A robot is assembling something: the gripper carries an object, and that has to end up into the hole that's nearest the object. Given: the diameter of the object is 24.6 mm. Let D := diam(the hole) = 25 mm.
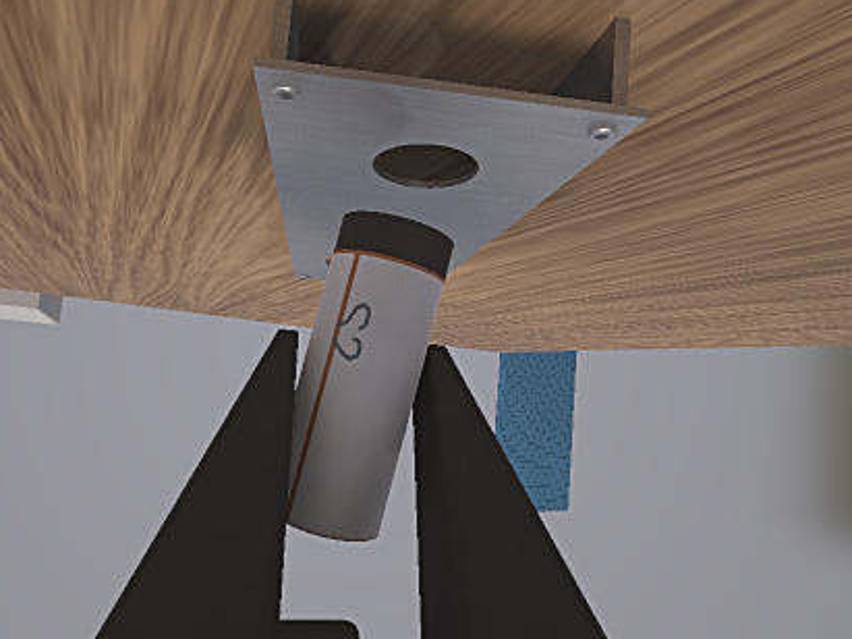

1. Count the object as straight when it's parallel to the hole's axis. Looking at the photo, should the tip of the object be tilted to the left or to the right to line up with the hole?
To the left.
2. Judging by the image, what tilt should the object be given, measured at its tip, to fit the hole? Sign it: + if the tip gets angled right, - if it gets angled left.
-10.1°
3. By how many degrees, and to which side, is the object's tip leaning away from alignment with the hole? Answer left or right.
10.1 degrees, right
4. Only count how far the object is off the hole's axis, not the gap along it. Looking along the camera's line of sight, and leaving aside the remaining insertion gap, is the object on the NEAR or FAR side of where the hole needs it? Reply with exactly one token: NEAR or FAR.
NEAR
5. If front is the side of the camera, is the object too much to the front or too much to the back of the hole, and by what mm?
Too much to the front, 10 mm.
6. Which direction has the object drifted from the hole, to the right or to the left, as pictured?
It has drifted to the left.
